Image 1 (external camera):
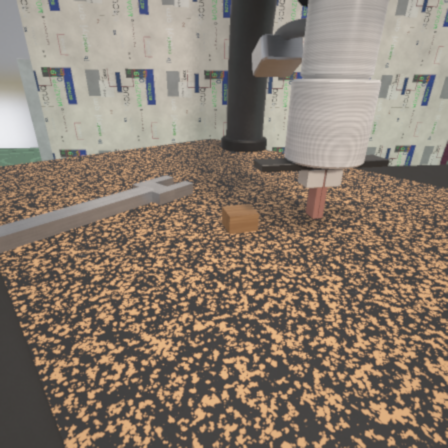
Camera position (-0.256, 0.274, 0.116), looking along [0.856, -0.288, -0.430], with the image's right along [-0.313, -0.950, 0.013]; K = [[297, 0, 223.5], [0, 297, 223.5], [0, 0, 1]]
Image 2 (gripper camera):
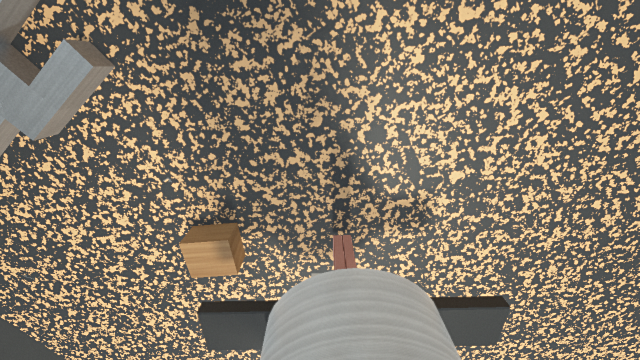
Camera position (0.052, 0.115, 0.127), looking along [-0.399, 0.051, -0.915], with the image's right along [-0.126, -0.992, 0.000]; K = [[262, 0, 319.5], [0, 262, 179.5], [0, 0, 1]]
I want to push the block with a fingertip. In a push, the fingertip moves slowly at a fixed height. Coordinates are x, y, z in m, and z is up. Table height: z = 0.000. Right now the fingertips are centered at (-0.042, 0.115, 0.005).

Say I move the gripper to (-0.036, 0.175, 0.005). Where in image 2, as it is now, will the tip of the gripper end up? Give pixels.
(233, 246)

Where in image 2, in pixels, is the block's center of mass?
(214, 249)

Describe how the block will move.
It slides along with almost no turn.
